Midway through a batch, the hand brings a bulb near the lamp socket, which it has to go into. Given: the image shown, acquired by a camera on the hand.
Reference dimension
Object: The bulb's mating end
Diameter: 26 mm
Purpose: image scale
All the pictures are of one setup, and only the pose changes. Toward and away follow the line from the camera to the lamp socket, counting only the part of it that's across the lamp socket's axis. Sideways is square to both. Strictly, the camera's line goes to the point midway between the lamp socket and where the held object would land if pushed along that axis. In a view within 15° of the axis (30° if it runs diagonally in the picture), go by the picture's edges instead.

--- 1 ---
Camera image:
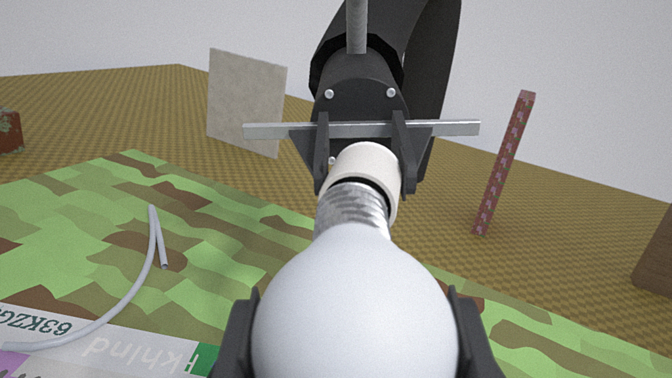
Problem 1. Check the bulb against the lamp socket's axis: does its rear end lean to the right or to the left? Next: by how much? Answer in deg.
10.7 degrees right
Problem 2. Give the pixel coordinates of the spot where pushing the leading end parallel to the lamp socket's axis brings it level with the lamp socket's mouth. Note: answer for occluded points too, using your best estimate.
(356, 196)
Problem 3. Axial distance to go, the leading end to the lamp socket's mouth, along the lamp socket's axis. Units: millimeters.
11.6 mm

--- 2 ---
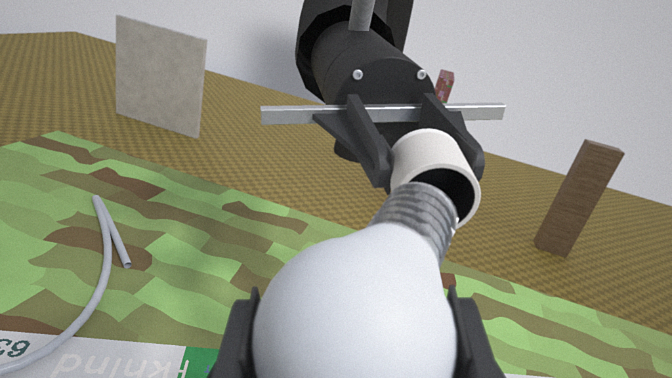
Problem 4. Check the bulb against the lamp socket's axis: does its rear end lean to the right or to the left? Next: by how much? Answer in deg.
25.2 degrees left
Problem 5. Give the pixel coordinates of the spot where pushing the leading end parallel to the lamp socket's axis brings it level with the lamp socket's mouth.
(417, 199)
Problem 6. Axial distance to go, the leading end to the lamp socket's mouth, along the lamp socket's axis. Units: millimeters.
8.4 mm

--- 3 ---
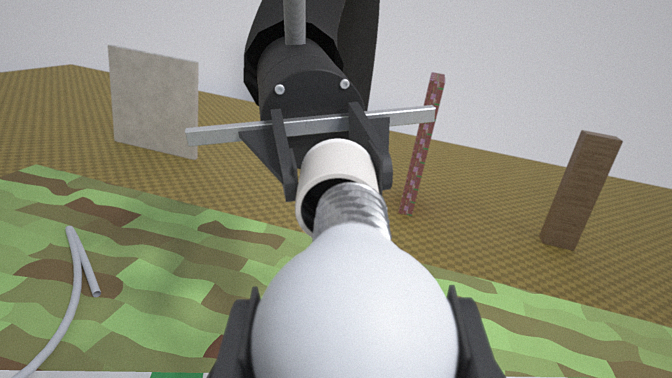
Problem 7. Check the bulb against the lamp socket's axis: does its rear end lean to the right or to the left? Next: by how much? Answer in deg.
1.5 degrees left
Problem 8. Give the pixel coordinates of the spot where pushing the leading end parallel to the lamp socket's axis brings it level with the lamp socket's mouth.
(351, 210)
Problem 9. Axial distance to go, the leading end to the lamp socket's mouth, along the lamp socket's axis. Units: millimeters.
0.6 mm

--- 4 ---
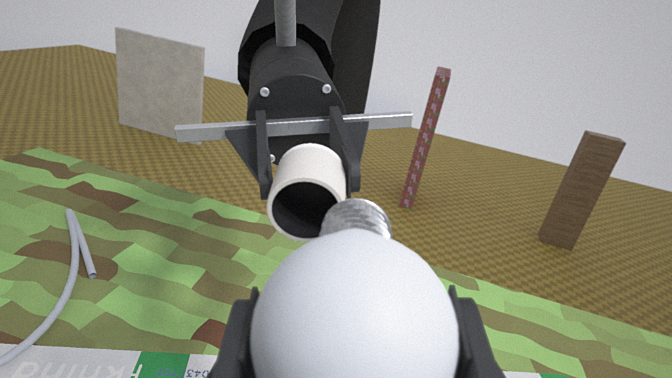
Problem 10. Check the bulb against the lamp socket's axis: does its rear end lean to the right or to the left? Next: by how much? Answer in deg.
2.4 degrees left
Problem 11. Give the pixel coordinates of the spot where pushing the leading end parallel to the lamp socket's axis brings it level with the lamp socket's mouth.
(355, 209)
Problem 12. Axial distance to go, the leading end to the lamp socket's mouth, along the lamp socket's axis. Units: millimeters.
12.6 mm
